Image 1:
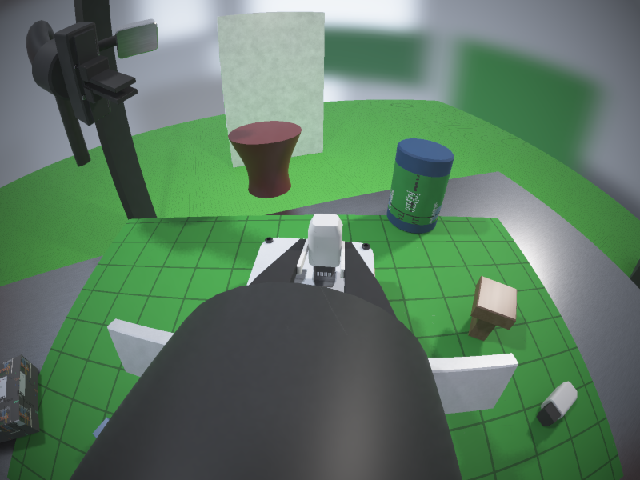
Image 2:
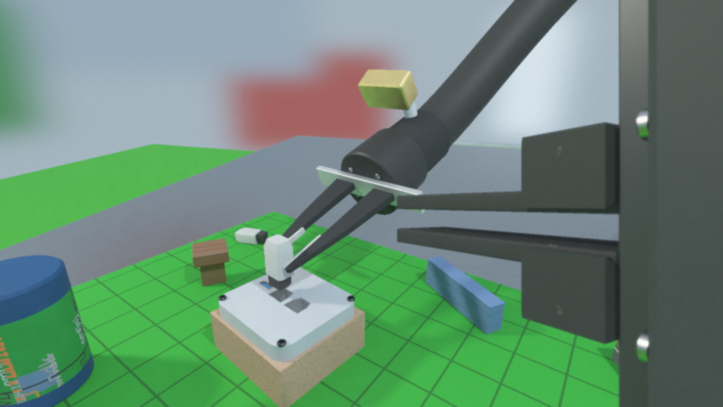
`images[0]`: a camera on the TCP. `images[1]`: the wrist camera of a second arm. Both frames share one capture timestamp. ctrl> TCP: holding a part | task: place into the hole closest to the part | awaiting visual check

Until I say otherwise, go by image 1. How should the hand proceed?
It's lined up and straight, so slide it straight in.
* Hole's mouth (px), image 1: (324, 278)
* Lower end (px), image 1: (324, 269)
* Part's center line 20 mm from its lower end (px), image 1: (325, 247)
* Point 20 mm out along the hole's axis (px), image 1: (324, 258)
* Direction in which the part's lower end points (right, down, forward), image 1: [-0.01, 0.77, 0.64]
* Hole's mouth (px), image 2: (281, 294)
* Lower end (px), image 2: (281, 284)
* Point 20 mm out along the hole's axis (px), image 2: (280, 273)
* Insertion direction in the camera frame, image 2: [-0.01, 0.94, 0.34]
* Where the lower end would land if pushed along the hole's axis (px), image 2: (281, 294)
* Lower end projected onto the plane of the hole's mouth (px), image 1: (324, 278)
